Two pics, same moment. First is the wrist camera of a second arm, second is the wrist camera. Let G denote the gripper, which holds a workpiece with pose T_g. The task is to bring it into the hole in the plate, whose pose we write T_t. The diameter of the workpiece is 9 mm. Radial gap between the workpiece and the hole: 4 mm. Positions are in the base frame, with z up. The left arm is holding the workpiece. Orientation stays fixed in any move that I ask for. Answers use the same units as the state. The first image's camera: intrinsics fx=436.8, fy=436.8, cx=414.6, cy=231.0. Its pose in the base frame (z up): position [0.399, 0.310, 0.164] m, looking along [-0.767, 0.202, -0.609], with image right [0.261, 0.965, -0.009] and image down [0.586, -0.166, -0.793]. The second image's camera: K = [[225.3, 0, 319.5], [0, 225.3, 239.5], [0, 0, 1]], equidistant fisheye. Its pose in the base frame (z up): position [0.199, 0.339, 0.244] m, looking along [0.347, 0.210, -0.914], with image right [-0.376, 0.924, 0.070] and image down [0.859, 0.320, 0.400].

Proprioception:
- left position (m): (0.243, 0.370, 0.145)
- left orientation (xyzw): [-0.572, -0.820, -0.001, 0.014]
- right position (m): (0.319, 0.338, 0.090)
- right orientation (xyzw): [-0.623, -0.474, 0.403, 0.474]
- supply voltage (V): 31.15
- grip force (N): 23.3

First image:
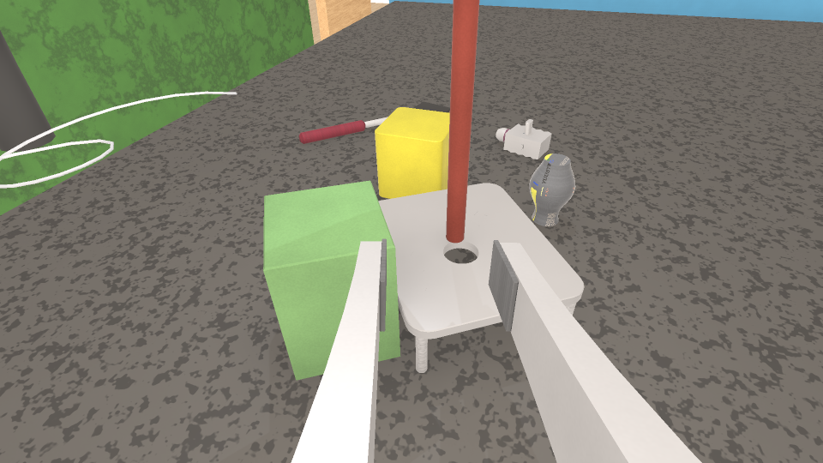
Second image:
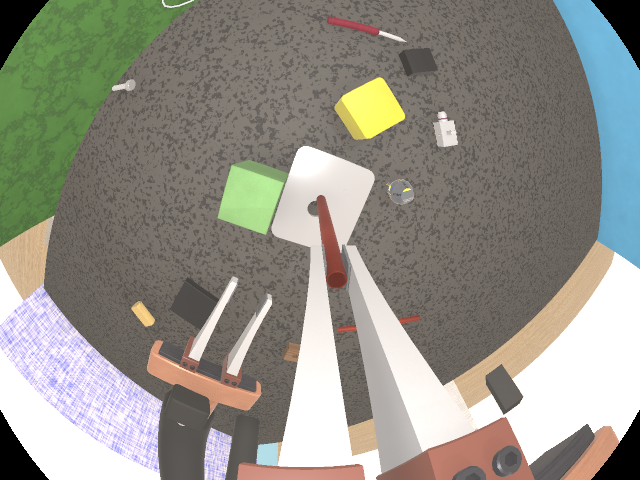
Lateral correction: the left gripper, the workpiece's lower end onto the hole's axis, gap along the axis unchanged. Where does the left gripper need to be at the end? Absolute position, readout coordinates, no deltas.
(0.254, 0.369, 0.145)
